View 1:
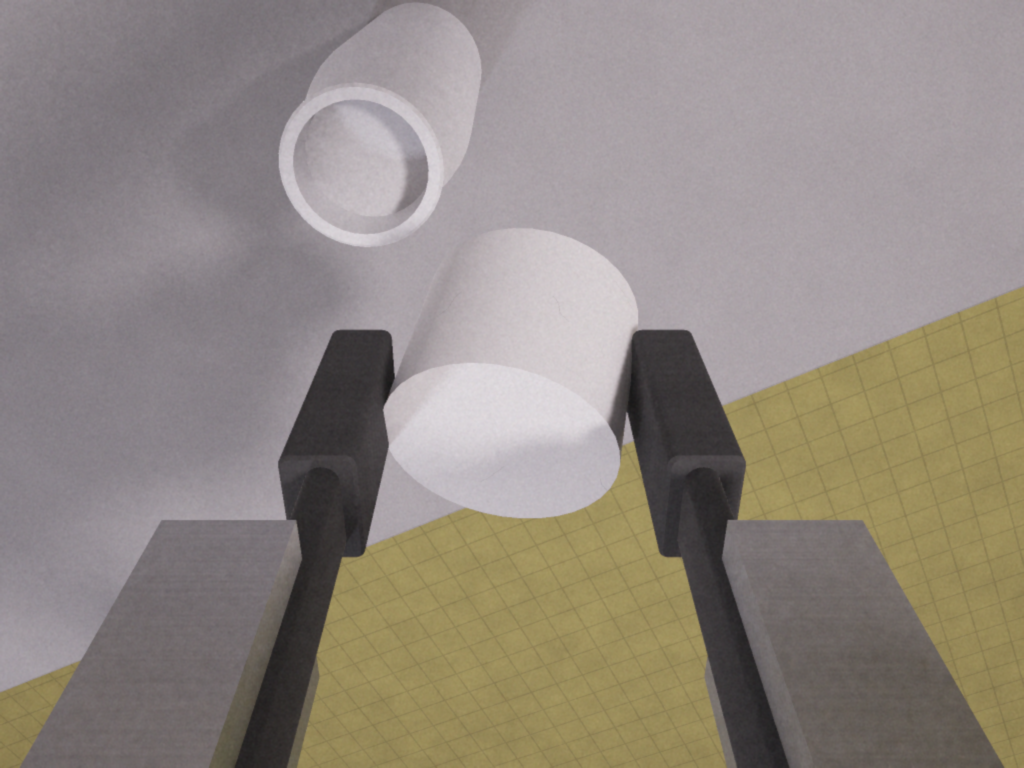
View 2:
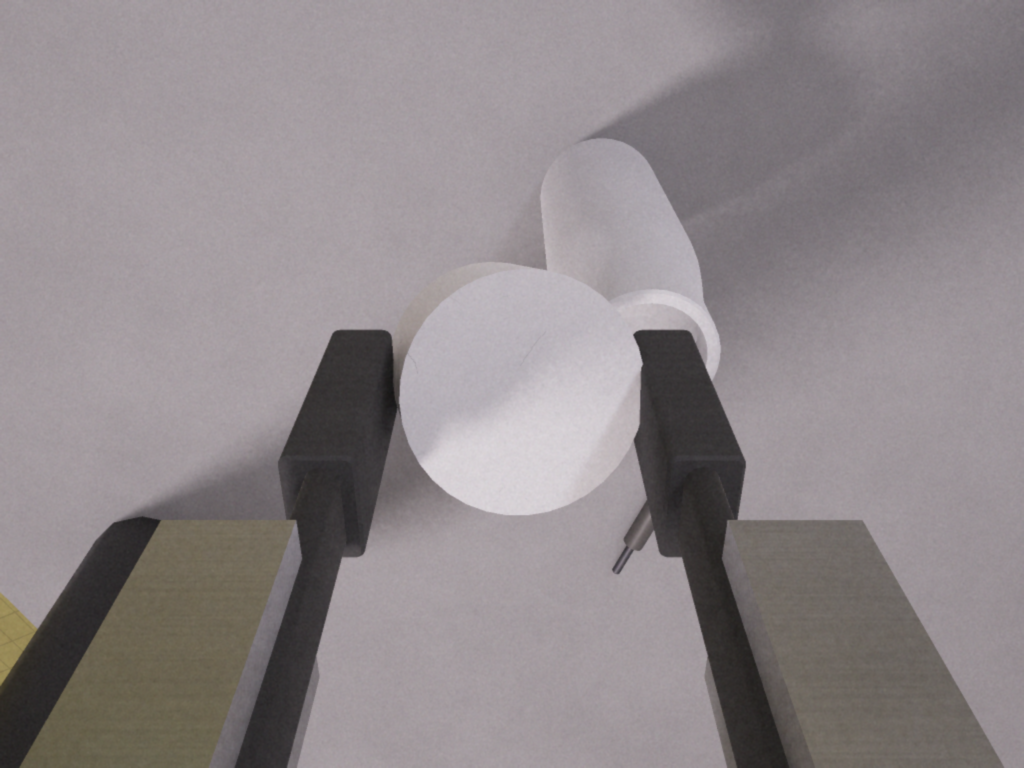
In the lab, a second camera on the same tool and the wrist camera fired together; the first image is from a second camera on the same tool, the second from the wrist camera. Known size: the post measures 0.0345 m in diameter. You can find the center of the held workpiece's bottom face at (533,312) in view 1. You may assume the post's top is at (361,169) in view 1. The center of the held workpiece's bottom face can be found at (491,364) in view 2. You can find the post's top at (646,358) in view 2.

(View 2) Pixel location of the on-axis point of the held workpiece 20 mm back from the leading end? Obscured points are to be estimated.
(511,382)
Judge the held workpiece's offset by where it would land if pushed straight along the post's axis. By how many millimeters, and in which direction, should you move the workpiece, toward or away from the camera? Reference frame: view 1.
8.0 mm toward the camera
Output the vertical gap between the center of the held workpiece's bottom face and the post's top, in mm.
35.2
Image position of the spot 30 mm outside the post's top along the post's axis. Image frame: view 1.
(335,213)
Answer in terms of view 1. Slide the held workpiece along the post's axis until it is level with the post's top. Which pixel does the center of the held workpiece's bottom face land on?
(529,246)
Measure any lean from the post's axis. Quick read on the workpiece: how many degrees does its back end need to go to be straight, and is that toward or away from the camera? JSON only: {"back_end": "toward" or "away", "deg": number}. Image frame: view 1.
{"back_end": "toward", "deg": 21}
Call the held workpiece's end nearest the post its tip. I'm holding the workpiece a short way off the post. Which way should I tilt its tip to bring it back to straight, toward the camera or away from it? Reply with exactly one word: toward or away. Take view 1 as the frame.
away
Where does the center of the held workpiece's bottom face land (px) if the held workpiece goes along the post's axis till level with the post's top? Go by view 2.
(494,291)
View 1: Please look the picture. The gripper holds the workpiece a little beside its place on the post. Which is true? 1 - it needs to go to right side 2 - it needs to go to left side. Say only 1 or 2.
2
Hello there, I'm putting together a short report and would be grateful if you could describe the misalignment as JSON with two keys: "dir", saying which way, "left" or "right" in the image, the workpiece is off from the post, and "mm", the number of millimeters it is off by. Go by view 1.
{"dir": "right", "mm": 38.5}
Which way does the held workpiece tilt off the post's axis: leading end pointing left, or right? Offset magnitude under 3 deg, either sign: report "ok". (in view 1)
right
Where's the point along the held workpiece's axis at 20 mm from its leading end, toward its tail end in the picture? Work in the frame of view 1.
(512,392)
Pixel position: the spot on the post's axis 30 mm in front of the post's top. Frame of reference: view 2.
(667,426)
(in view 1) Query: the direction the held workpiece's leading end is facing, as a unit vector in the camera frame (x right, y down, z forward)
[0.19, -0.73, 0.66]
